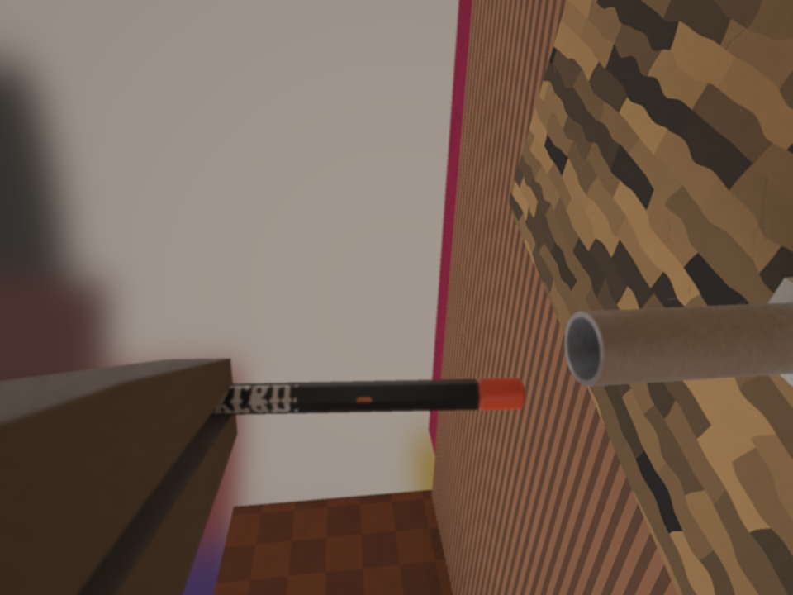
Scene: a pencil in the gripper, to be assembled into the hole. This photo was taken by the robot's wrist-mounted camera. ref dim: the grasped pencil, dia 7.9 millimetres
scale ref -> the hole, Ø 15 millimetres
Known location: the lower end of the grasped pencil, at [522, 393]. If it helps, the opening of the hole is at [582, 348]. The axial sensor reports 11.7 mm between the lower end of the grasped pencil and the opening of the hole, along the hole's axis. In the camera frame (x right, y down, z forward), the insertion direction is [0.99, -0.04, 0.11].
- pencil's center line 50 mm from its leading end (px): [325, 397]
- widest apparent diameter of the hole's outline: 64 px
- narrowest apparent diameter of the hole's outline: 32 px
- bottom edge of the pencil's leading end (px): [522, 405]
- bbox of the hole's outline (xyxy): [567, 317, 600, 380]
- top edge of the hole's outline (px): [578, 317]
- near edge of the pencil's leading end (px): [525, 393]
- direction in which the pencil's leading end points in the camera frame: [1.00, -0.02, 0.01]
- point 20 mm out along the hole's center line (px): [501, 352]
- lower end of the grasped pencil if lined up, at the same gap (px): [535, 351]
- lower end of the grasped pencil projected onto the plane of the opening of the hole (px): [565, 390]
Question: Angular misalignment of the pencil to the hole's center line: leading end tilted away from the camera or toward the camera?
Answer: toward
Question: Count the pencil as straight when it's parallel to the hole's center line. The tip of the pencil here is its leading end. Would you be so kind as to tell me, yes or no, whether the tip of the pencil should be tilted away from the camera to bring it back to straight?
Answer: Yes
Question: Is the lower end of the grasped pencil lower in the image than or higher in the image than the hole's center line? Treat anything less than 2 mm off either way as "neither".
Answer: lower
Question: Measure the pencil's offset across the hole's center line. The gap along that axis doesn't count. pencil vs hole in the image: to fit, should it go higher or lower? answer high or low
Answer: high
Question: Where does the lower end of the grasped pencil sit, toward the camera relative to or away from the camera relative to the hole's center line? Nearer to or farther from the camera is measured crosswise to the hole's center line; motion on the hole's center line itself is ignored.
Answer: away
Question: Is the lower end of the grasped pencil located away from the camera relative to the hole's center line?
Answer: yes
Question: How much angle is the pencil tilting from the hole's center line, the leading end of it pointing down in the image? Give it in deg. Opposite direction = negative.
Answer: 2
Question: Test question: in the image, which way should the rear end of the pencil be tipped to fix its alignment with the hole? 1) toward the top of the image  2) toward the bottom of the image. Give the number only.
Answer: 2
